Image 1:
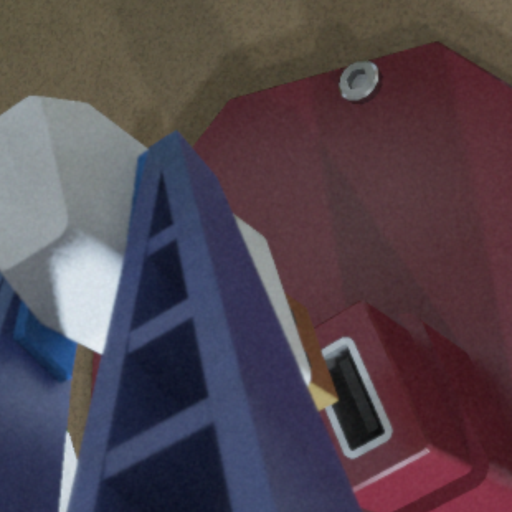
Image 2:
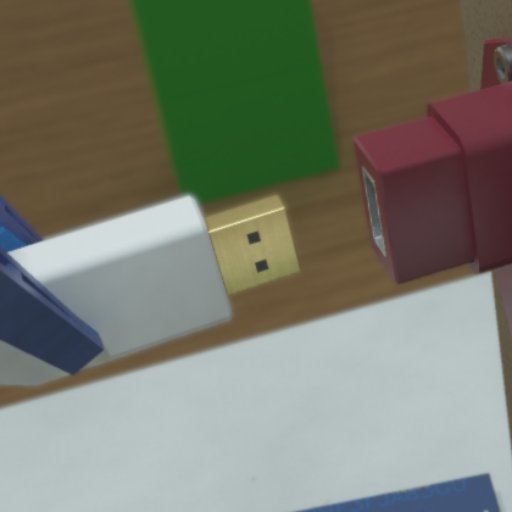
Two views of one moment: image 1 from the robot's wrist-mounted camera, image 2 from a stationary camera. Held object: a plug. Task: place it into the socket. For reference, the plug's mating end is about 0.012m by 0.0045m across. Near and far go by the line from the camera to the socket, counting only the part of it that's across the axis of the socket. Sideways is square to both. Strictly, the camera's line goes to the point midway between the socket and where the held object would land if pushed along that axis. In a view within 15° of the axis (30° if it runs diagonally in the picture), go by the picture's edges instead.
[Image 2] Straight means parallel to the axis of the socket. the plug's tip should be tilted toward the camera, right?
no
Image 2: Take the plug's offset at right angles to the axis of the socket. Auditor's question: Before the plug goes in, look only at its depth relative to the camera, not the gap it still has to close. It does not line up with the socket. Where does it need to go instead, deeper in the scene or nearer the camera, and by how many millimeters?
Nearer the camera, 1.2 mm
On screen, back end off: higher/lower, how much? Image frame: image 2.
Lower, 2°
